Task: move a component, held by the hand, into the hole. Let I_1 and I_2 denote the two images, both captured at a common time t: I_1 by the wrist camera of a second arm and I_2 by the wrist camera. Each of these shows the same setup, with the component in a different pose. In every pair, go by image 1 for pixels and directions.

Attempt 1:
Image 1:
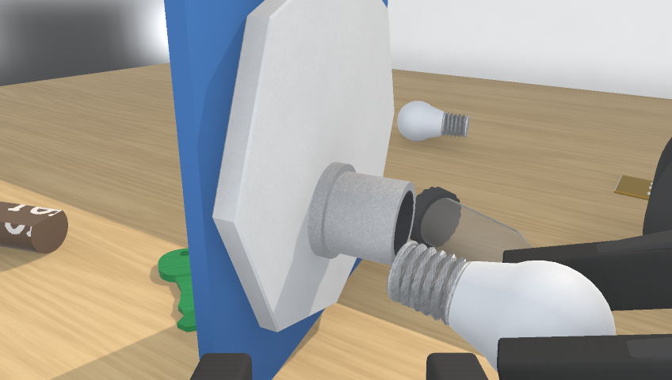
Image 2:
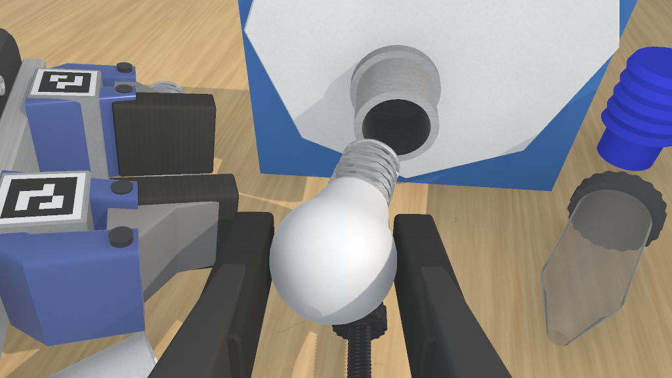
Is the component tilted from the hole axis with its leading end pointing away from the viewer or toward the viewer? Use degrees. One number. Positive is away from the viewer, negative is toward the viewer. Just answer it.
11
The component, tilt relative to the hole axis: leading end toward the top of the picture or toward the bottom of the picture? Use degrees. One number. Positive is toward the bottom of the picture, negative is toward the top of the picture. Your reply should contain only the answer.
-8
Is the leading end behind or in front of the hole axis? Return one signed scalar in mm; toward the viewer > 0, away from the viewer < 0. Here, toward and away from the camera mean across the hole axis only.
0.1
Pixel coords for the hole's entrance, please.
(404, 224)
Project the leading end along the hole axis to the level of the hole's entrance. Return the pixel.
(395, 268)

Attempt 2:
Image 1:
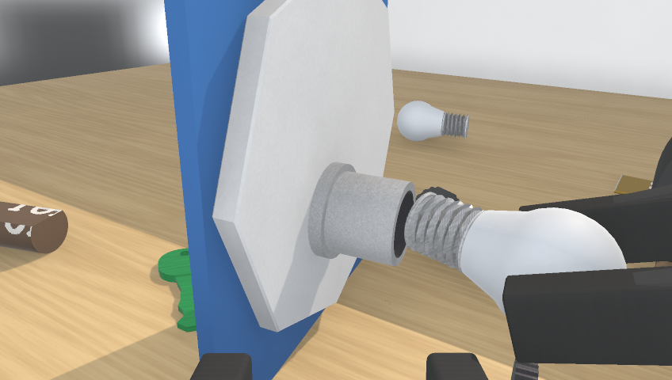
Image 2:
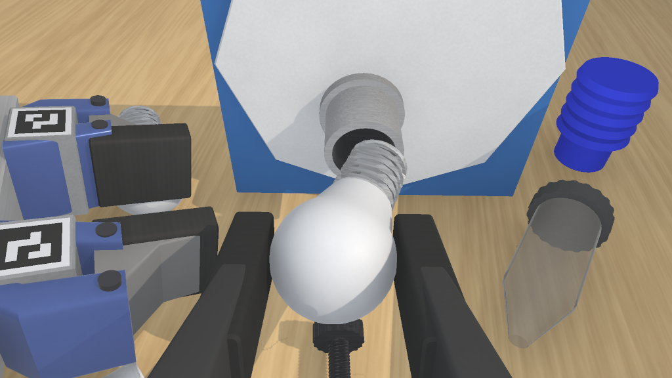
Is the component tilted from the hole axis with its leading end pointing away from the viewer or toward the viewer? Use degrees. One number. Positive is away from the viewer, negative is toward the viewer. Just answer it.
18
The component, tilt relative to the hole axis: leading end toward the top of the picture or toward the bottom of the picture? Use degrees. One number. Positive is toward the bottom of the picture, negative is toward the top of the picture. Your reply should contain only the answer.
-9
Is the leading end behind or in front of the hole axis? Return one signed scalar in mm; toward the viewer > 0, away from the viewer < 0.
-3.6
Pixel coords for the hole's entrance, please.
(404, 224)
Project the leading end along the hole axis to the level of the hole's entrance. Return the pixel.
(408, 218)

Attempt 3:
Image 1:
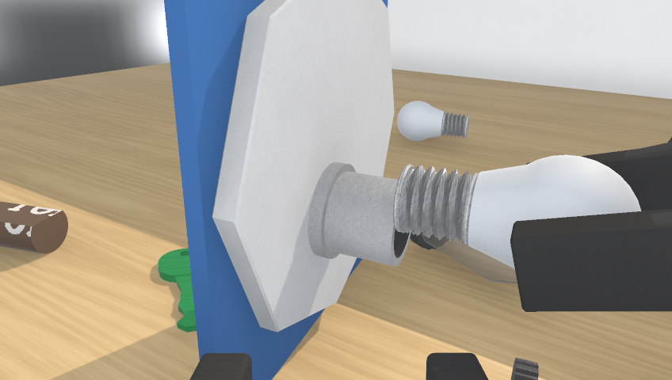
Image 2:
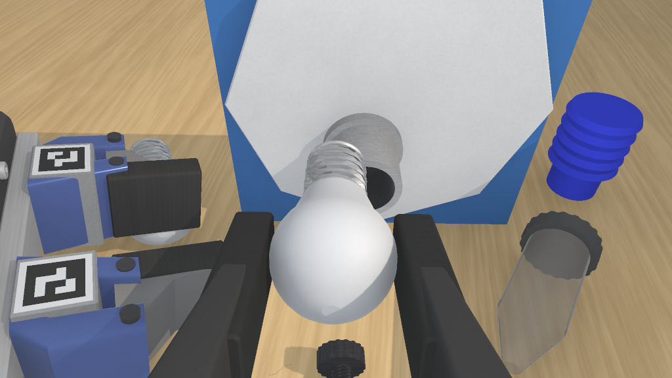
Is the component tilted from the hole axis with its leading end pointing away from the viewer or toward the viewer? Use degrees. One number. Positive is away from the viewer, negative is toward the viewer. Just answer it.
1
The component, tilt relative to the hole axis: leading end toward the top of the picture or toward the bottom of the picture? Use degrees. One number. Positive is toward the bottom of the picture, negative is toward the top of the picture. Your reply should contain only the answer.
1
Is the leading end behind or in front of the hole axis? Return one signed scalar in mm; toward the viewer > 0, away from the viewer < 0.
12.8
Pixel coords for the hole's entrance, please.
(404, 224)
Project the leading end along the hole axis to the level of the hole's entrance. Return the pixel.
(397, 196)

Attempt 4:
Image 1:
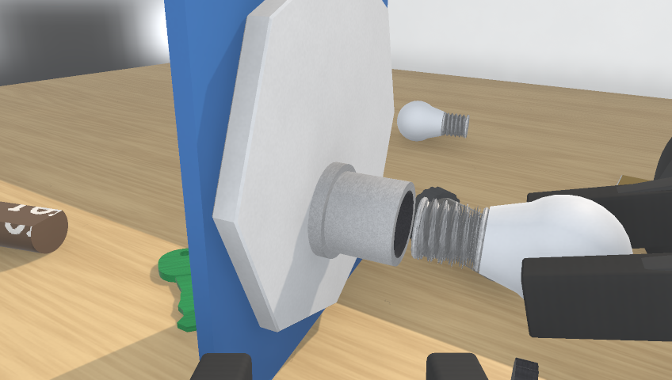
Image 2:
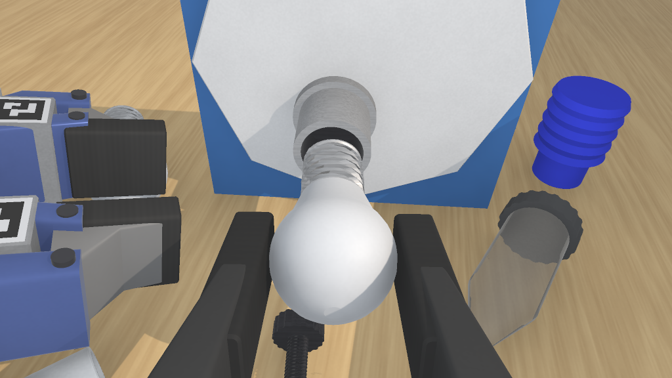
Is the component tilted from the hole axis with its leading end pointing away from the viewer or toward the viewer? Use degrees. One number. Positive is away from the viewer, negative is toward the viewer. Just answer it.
-3
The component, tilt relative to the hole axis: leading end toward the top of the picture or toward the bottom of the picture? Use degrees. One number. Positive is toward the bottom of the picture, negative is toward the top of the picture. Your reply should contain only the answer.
1
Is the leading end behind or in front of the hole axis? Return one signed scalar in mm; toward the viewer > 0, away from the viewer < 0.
-0.4
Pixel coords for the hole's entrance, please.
(404, 224)
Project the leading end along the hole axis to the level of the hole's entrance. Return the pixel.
(404, 224)
